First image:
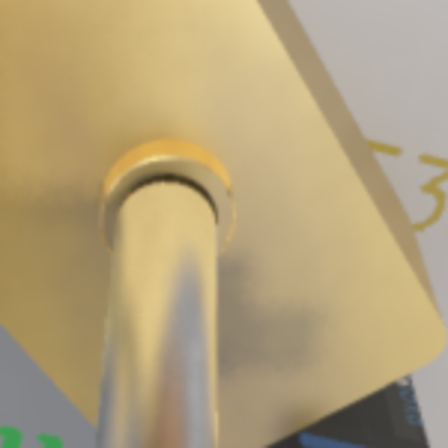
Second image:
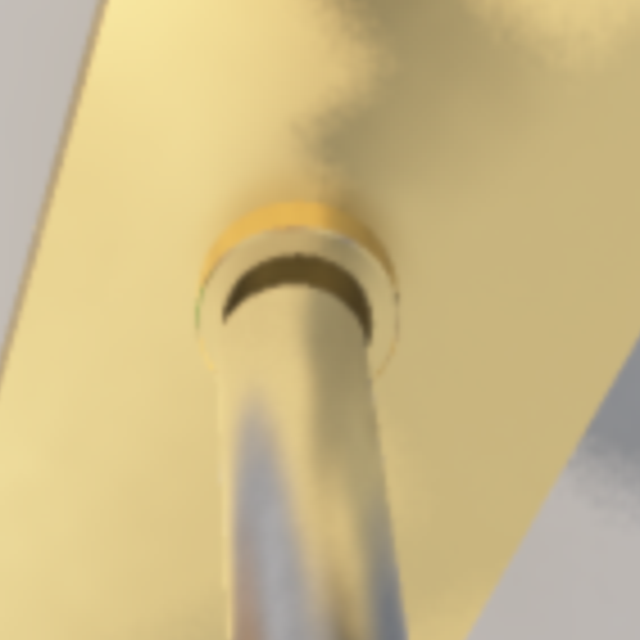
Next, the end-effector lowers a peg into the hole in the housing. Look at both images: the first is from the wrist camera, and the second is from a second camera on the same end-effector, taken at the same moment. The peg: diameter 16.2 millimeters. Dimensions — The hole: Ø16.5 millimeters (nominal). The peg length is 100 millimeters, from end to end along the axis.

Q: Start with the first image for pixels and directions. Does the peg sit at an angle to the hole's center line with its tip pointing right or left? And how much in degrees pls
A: right, 3°

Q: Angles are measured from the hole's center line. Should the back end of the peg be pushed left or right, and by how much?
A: Right, 3°

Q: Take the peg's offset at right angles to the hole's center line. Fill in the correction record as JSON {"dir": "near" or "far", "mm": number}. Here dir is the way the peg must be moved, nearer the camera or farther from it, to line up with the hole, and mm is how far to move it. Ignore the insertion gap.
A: {"dir": "far", "mm": 1.2}

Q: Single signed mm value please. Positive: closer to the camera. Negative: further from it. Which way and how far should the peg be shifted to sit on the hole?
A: -1.2

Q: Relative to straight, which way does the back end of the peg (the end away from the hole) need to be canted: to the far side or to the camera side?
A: Camera side

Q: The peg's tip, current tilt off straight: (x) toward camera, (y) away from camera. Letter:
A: x
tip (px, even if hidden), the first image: (165, 225)
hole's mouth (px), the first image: (167, 221)
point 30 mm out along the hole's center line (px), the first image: (173, 327)
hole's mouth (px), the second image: (297, 324)
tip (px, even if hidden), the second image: (290, 349)
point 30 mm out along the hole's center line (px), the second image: (295, 484)
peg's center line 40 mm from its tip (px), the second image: (312, 583)
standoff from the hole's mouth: 3.4 mm
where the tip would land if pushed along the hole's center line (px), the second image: (291, 333)
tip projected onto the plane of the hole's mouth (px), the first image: (165, 215)
